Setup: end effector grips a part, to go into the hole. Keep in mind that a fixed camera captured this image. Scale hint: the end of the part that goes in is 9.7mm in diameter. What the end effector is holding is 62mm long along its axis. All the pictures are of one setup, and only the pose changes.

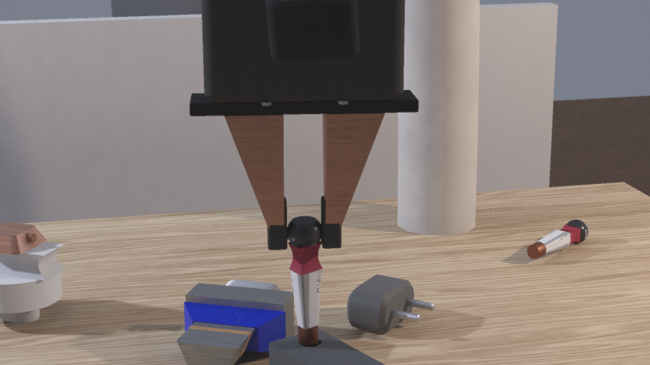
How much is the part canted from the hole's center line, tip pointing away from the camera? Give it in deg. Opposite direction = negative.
+3
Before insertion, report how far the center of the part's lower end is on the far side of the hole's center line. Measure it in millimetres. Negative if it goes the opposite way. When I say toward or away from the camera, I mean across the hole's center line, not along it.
-1.3
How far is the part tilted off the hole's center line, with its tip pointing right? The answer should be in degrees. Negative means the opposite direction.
+1
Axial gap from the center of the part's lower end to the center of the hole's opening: 1.2 mm

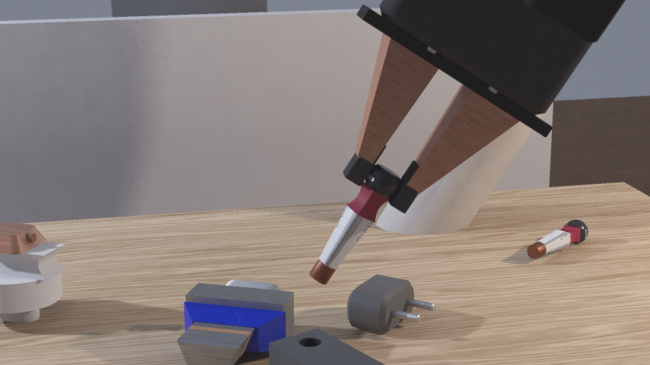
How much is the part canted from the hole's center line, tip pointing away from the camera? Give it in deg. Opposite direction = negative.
-5
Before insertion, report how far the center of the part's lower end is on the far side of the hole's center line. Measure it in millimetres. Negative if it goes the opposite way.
+0.3
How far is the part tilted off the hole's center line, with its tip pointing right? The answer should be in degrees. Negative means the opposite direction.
-33
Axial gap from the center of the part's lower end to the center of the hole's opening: 32.4 mm

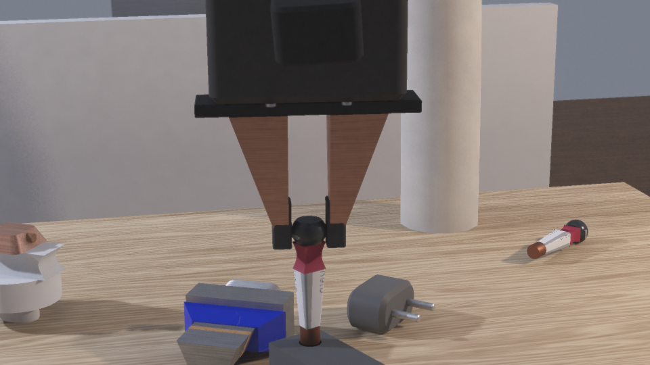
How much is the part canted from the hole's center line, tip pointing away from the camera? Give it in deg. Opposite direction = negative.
0
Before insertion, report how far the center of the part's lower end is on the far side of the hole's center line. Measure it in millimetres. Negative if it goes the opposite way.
0.0
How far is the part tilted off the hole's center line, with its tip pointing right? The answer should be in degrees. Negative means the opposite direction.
0
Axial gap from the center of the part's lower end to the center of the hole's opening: 0.2 mm

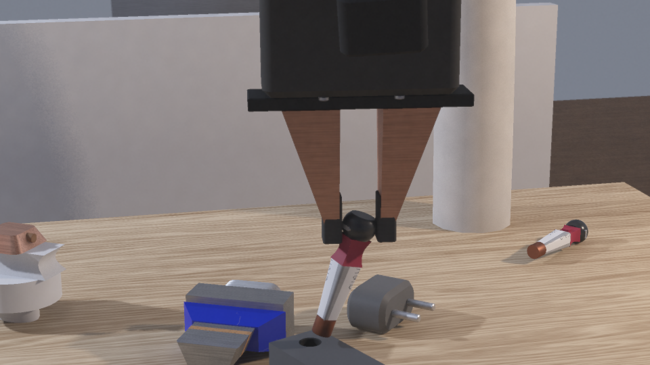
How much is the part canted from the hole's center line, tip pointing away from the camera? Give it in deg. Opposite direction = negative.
-2
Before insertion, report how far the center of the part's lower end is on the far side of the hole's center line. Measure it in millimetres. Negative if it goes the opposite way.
-0.9
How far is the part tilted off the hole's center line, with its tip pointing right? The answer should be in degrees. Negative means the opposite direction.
-19
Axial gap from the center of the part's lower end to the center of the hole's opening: 5.1 mm
